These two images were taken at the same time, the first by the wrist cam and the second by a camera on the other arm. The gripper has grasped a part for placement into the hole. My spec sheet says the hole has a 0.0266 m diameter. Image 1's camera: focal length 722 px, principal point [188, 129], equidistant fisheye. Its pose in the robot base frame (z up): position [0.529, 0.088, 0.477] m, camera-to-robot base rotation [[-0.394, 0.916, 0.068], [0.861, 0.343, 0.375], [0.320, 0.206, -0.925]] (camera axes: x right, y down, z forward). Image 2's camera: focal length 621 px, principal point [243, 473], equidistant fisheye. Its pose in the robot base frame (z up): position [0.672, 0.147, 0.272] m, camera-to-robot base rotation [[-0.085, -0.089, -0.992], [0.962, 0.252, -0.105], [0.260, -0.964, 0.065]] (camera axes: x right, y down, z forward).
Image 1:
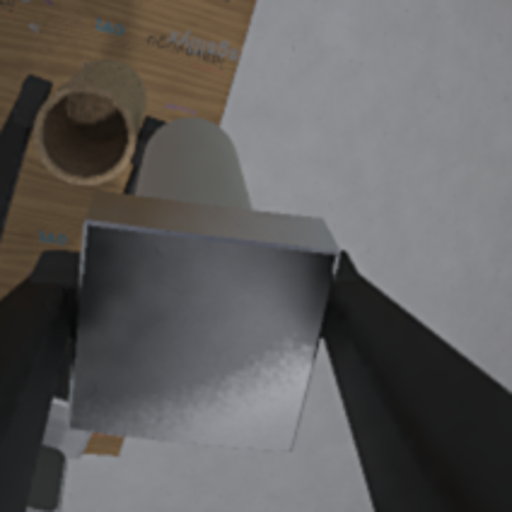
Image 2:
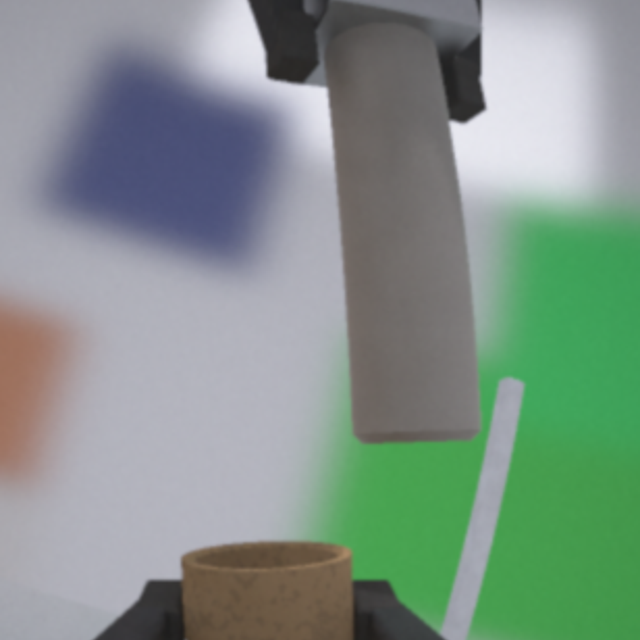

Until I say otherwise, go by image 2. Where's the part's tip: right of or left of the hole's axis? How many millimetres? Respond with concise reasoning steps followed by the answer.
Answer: Tip at [417, 442], hole at [266, 553]
Gap along the axis ≈ 19.3 mm
Pushed straight in, it lands at [419, 539]
Its miss has a component of 153.7 px right
Scale that way ≈ 5.21 px/mm
Offset = 153.7 / 5.21 = 29.5 mm
Answer: 29.5 mm right
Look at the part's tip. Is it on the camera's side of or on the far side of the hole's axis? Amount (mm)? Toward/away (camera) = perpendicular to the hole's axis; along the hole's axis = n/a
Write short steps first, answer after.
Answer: Image 2: tip at [417, 442], hole at [266, 553]
Image 1: tip at [190, 161], hole at [84, 136]
Let g be the gap along the axis, d the offset away from image 2's camera, and s the offset to the right in image 2
s ≈ 29.5 mm
In image 2 it looks 20.5 mm out along the axis: 0.99 g + 0.17 d - 0.02 s = 20.5
In image 1 it looks -8.8 mm out along the axis: 0.26 g - 0.96 d - 0.06 s = -8.8
Solving: g = 19.2 mm, d = 12.5 mm
Answer: 12.5 mm to the far side
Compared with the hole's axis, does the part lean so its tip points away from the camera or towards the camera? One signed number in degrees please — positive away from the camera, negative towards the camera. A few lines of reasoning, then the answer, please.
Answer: If it were straight, the part would be seen about 90° from end-on
It's seen about 90° from end-on
Its tail end leans 90 - 90 = 0°
Answer: 0
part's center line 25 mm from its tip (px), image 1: [191, 188]
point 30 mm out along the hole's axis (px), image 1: [69, 162]
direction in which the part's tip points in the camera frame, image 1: [-0.01, -0.22, 0.98]
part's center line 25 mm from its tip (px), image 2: [410, 318]
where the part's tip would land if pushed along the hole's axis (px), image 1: [189, 145]
